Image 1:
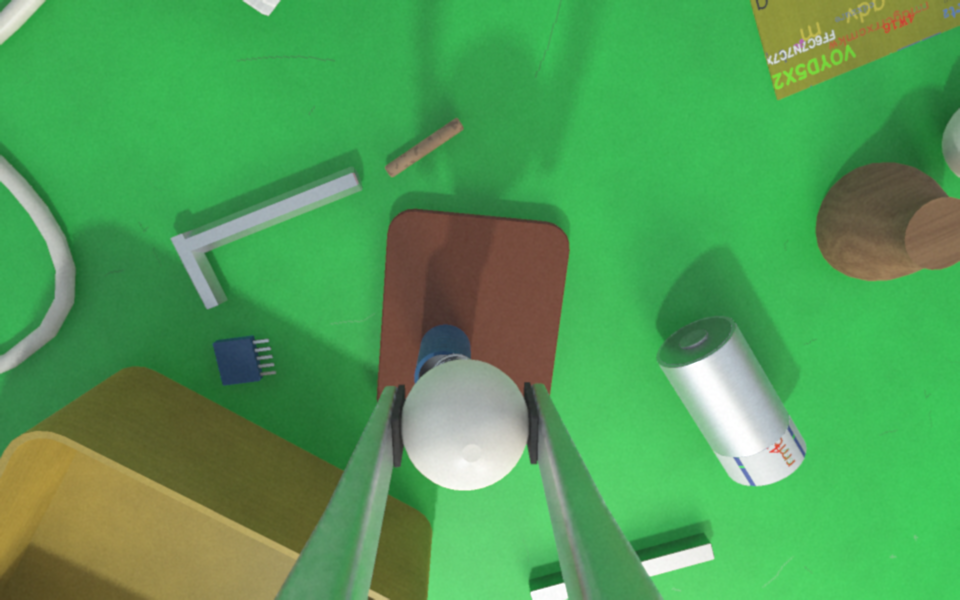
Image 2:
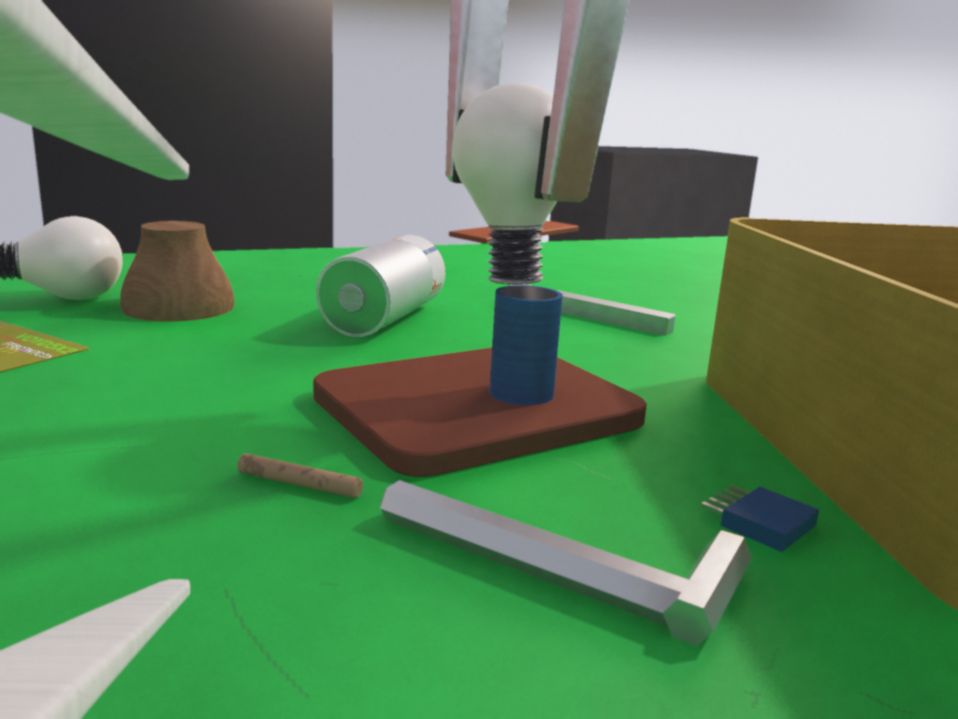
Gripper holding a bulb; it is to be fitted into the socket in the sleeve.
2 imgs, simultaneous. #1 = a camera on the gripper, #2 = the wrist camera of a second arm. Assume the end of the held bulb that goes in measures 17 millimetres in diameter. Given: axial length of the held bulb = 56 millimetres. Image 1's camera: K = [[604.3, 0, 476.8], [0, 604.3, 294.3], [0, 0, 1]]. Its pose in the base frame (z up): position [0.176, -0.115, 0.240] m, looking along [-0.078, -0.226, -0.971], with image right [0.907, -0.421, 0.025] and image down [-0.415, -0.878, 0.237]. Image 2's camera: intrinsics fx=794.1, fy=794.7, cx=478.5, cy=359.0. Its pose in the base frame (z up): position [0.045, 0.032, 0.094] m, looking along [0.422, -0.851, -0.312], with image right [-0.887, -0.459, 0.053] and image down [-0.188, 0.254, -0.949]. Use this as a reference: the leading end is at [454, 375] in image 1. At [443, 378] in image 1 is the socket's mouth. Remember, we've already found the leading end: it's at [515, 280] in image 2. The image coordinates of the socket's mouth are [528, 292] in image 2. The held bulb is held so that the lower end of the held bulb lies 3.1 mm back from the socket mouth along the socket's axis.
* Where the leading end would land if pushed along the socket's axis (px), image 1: [454, 372]
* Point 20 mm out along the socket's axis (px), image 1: [441, 401]
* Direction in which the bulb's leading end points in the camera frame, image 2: [0.01, 0.97, 0.25]
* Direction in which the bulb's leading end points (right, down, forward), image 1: [-0.11, -0.22, 0.97]
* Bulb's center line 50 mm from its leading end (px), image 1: [469, 441]
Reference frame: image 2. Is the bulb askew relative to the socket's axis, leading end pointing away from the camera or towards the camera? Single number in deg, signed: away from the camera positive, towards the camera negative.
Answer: -3.3
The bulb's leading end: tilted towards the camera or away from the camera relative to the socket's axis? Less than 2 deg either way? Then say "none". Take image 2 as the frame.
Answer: Towards
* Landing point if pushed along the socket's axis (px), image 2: [514, 290]
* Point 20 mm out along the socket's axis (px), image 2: [533, 226]
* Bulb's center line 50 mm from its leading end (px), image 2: [515, 107]
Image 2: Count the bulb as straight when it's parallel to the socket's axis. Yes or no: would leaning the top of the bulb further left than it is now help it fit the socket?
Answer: no
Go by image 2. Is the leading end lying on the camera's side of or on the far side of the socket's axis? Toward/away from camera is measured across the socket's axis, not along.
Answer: Far side
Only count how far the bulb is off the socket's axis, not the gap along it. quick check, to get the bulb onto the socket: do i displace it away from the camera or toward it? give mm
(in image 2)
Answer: toward the camera, 1.7 mm
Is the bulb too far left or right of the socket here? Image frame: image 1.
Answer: right
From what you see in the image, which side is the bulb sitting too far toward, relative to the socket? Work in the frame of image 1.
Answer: The right
